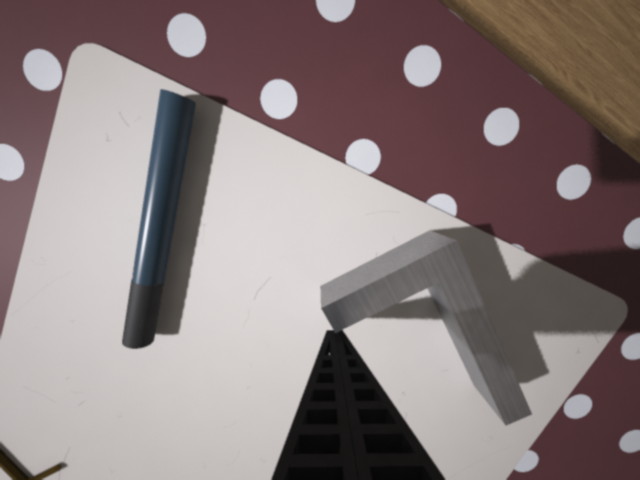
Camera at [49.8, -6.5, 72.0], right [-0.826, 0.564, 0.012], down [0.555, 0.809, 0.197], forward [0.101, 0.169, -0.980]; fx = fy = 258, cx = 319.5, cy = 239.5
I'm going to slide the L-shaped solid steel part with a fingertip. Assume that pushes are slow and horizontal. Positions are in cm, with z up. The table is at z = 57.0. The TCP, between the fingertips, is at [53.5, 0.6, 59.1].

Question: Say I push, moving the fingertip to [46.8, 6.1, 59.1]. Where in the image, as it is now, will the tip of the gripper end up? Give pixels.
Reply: [488, 346]

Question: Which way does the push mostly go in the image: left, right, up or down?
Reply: right

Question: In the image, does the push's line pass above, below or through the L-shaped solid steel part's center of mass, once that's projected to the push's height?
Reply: Below it

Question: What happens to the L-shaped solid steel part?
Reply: It slides, and turns counterclockwise by about 15° (seen from above).

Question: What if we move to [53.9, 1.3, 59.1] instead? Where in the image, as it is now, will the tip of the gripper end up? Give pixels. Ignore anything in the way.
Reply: [335, 346]
